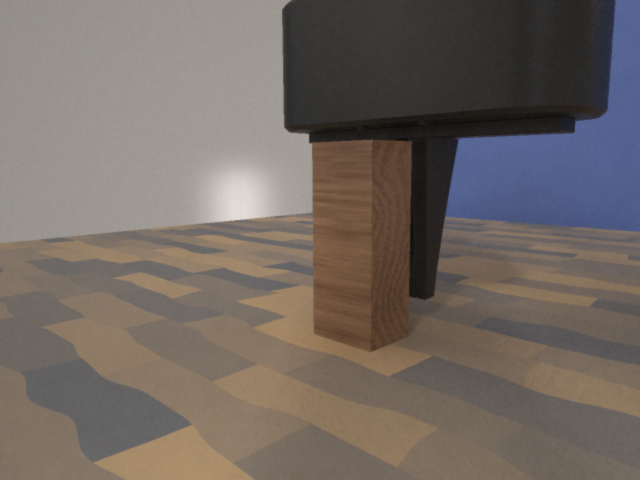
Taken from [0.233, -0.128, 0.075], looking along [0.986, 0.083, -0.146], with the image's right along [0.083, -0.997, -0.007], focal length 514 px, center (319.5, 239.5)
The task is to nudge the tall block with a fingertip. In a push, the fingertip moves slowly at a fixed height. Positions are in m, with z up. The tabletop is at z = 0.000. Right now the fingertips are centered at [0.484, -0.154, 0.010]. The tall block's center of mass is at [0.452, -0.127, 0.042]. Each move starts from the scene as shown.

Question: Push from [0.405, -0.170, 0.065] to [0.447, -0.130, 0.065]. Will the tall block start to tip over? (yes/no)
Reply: yes

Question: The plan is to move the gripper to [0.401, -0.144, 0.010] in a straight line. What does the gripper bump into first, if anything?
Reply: The tall block

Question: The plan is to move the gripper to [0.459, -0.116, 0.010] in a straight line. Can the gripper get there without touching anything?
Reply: No

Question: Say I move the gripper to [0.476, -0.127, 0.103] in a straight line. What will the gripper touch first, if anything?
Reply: Nothing
